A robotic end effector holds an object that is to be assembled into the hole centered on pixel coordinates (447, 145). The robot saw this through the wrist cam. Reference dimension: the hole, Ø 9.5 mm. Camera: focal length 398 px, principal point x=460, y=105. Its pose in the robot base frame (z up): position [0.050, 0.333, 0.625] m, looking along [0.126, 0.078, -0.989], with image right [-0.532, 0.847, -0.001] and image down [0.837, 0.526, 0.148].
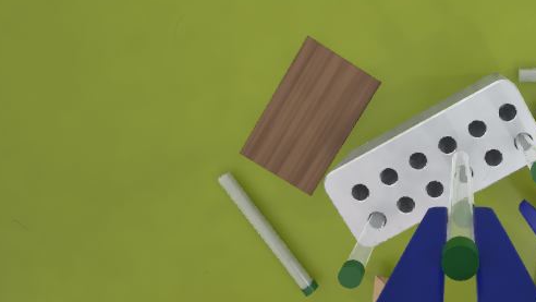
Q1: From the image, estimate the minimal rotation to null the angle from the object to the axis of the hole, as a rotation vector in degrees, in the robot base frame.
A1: [0, 0, 0]
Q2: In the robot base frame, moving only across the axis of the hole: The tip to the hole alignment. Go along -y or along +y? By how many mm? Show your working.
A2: Move right ≈ -7.0 mm, along [-0.53, 0.85, 0.00]
Move down in the image ≈ -3.8 mm, along [0.85, 0.53, 0.00]
y: -7.0 × 0.85 + -3.8 × 0.53 = -8.0 mm
Final answer: -y, 8.0 mm
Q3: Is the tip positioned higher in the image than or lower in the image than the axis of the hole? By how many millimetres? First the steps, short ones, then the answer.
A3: Tip at x=460, y=158, hole at x=447, y=145
Gap along the axis ≈ 11.9 mm
Pushed straight in, it lands at x=460, y=152
Its miss has a component of 6.8 px down in the image
Scale that way ≈ 1.82 px/mm
Offset = 6.8 / 1.82 = 3.7 mm
Final answer: Lower, 3.7 mm
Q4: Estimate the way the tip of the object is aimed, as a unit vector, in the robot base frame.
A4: [0.00, 0.00, -1.00]
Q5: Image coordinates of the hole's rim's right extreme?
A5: x=456, y=145
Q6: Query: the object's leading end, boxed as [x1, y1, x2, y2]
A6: [453, 151, 467, 165]
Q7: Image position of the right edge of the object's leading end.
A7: x=468, y=158
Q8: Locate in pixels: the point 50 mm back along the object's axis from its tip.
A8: x=460, y=195
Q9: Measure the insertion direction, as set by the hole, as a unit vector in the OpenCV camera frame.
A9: [0.00, -0.15, 0.99]
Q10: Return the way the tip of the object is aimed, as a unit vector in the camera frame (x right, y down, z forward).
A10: [0.00, -0.15, 0.99]
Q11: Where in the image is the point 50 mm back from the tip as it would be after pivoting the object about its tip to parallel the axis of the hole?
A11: x=460, y=195
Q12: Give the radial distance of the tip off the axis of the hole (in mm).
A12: 8.0 mm
